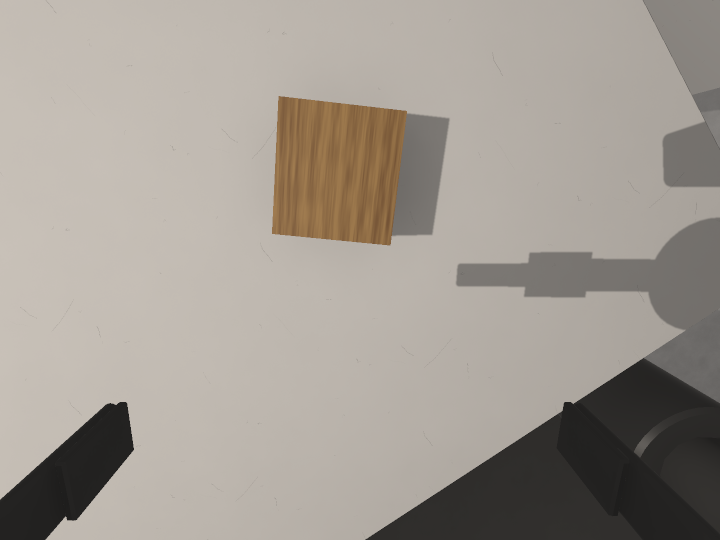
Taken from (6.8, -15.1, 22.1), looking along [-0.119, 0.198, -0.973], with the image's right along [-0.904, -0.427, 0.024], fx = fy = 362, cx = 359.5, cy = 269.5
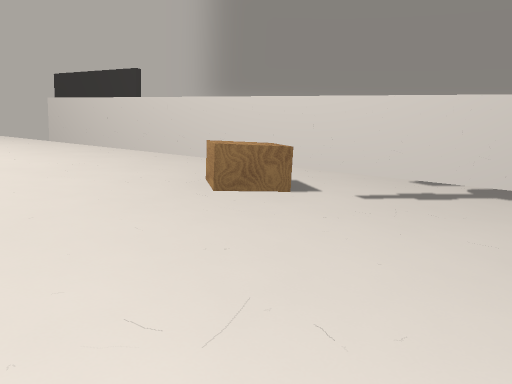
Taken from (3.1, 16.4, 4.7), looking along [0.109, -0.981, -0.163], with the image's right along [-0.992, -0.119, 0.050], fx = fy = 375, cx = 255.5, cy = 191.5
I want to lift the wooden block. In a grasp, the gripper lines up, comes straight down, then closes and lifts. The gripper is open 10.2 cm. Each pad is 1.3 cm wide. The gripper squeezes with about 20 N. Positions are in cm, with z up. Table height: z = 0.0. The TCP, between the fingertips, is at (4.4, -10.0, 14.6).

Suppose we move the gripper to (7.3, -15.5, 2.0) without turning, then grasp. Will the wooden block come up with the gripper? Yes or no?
Yes

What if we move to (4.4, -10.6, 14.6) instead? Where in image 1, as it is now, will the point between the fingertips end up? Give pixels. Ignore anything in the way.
(360, 402)

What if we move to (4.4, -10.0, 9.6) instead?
(349, 338)
